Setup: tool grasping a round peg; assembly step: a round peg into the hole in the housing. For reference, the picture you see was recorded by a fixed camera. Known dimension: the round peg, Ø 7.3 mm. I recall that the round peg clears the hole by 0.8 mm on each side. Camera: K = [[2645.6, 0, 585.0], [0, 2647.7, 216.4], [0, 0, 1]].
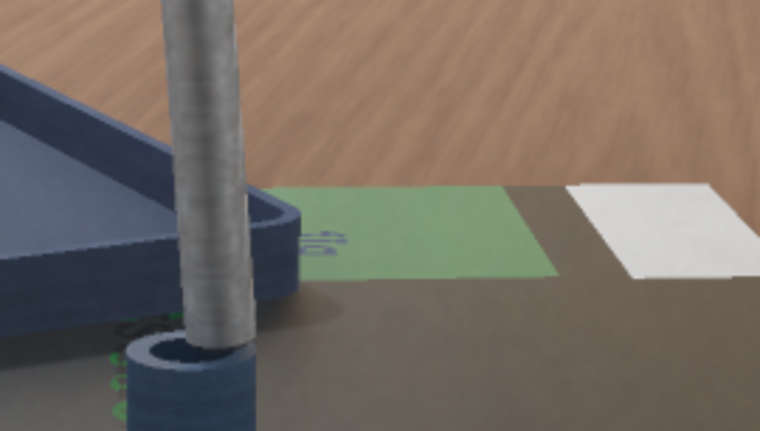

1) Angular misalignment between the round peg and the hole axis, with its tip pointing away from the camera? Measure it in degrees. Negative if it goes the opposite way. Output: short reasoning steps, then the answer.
Tip at (221, 343)
30 mm back along its center line: (202, 66)
If it were straight, that would be at (222, 63)
The difference has a component of 1.8 px closer to the camera
At about 1.96 px/mm, that's 1.8 / 1.96 = 0.9 mm
Its back end leans asin(0.9 / 30) = 2° that way, so its tip points farther from the camera
=> 2

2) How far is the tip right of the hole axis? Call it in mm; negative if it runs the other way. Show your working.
Tip at (221, 343), hole at (191, 350)
Gap along the axis ≈ 0.4 mm
Pushed straight in, it lands at (221, 347)
Its miss has a component of 30.2 px right
Scale that way ≈ 9.62 px/mm
Offset = 30.2 / 9.62 = 3.1 mm
=> 3.1
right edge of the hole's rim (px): (234, 349)
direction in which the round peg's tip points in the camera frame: [0.03, 0.96, 0.29]
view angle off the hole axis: 72 degrees
